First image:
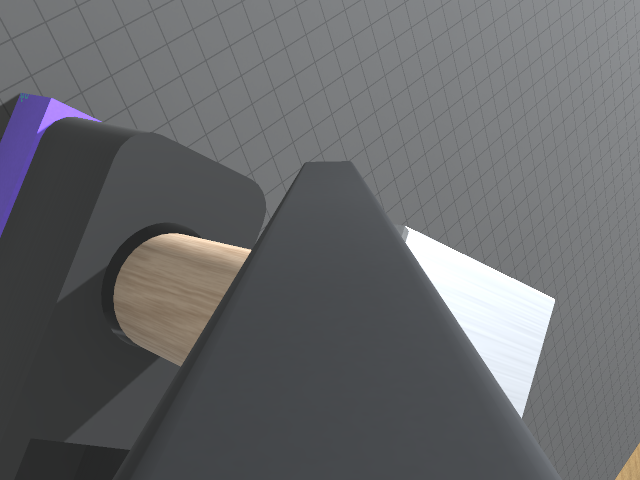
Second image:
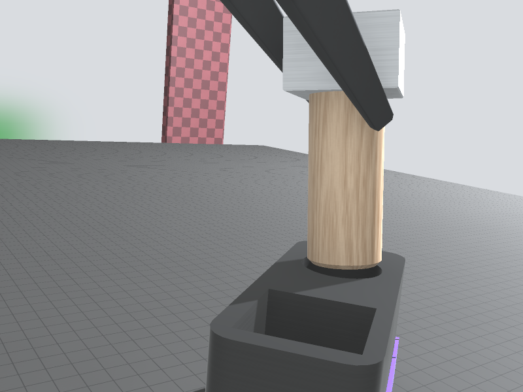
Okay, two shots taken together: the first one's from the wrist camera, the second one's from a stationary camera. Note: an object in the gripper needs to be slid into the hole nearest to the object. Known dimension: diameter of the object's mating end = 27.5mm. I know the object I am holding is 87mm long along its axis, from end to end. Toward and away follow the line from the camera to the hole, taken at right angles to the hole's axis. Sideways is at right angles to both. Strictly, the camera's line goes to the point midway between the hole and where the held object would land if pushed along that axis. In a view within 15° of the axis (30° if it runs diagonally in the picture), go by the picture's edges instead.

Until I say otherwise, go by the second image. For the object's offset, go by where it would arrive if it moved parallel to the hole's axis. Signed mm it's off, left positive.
-0.8 mm
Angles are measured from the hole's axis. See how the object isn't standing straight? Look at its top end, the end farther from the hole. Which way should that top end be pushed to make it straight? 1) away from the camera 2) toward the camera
2
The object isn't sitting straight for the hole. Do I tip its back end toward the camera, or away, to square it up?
Toward
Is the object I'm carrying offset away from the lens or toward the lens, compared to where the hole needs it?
It's offset toward the lens.
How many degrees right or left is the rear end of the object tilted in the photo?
5° left.
